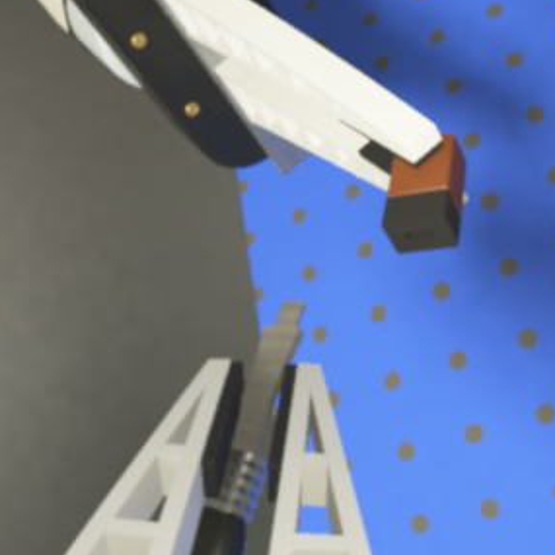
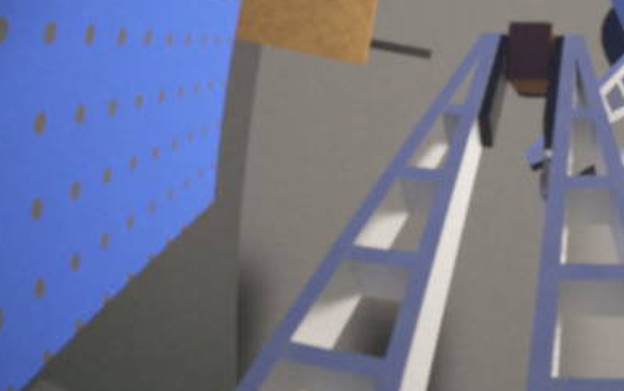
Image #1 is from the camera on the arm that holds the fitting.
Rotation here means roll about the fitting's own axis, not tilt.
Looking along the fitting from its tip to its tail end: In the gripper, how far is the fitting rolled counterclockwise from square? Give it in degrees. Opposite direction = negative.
-26
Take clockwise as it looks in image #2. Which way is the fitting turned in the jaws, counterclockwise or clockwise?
clockwise
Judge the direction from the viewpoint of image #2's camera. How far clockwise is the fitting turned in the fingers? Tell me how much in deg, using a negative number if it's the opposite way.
26
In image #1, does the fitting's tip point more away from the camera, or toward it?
away
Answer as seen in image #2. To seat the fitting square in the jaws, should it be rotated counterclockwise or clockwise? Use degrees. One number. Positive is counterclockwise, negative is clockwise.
26
